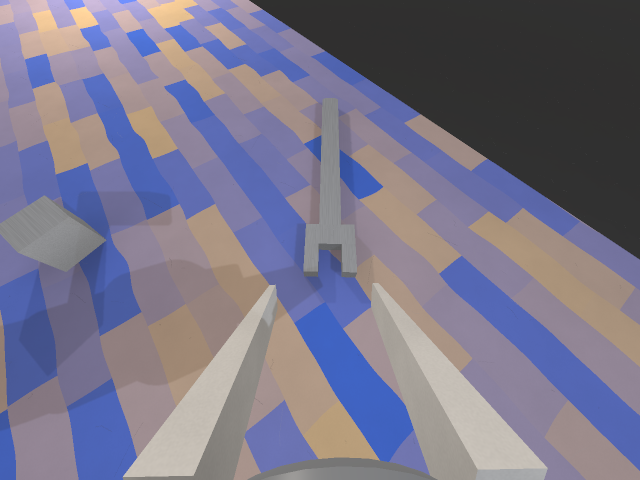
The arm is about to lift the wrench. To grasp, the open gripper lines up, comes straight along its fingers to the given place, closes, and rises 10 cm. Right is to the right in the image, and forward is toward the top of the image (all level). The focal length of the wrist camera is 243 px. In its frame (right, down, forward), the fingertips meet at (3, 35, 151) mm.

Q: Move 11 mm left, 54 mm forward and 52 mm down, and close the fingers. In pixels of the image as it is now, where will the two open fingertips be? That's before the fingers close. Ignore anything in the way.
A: (279, 254) and (343, 253)

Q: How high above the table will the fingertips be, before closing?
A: -5 mm

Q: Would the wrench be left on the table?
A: Yes.
